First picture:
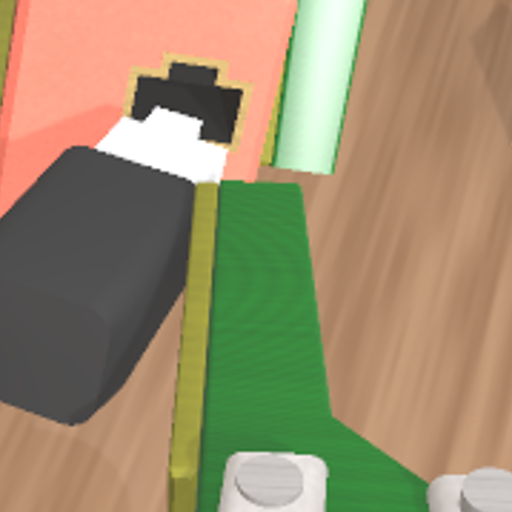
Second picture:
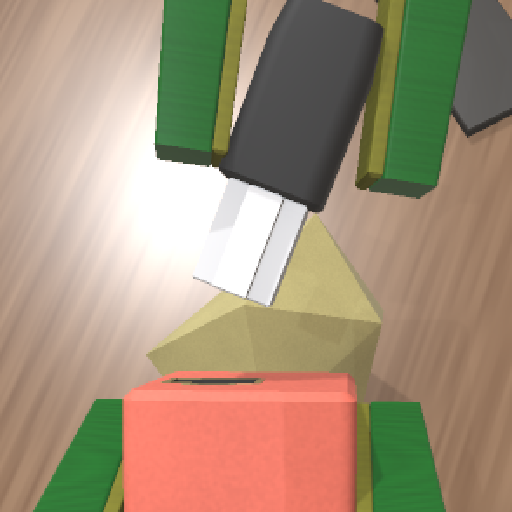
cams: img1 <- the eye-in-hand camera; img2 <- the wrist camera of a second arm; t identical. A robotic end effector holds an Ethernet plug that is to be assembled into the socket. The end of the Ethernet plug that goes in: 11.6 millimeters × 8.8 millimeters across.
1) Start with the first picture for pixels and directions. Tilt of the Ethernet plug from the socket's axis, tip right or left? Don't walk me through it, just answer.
Right
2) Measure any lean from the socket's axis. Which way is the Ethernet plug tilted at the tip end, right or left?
Right
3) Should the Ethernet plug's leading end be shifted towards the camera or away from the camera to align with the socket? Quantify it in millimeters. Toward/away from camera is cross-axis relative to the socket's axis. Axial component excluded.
1.0 mm away
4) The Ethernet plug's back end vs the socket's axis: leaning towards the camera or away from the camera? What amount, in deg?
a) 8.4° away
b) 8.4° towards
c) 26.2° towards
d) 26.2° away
b
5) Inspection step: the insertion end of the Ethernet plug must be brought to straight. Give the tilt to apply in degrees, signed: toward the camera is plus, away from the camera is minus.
8.4°
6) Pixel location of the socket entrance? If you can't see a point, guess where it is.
(185, 109)
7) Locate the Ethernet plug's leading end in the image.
(169, 159)
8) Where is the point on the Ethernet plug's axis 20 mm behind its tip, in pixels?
(108, 239)
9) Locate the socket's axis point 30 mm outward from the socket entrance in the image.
(208, 250)
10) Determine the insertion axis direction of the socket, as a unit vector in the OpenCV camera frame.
[-0.06, -0.43, 0.90]
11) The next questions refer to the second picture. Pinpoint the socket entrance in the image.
(214, 380)
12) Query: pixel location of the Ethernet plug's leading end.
(233, 292)
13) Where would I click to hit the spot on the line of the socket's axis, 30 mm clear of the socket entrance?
(214, 171)
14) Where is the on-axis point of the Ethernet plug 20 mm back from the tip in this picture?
(283, 160)
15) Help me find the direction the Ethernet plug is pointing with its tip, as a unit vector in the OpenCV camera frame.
[-0.36, 0.93, 0.10]
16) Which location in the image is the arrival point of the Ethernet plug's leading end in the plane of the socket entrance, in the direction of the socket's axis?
(232, 381)
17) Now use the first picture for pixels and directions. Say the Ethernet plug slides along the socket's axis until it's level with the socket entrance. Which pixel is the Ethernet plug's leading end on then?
(162, 105)
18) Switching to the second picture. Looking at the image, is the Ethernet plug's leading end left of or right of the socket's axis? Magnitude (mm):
2.6 mm right
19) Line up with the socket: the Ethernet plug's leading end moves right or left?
Left
